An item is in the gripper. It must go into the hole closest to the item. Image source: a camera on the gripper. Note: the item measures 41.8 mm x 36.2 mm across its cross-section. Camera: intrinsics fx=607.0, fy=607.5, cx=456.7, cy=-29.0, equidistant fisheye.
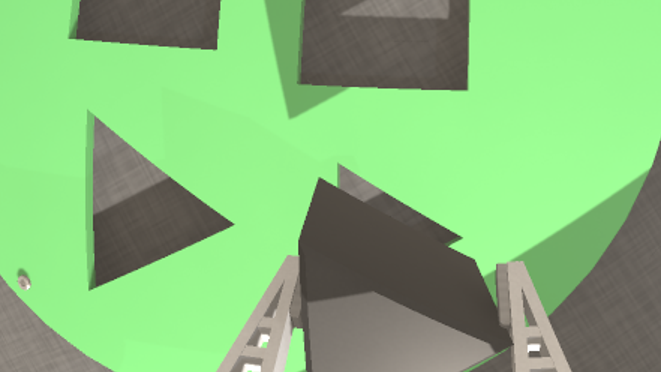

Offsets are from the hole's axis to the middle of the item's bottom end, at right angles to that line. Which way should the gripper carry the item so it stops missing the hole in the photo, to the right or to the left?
It should carry it to the left.
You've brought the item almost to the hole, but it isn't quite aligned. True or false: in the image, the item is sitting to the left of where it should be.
False
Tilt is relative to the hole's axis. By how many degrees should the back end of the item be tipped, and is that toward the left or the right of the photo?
5°, toward the left.
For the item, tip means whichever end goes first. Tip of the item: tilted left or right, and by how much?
Left by 5°
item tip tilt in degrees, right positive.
-5
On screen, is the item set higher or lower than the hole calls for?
higher
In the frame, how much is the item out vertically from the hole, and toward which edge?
1 mm, toward the top edge
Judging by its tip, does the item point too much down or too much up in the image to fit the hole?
up
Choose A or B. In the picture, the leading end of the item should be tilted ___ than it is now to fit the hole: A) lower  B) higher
A
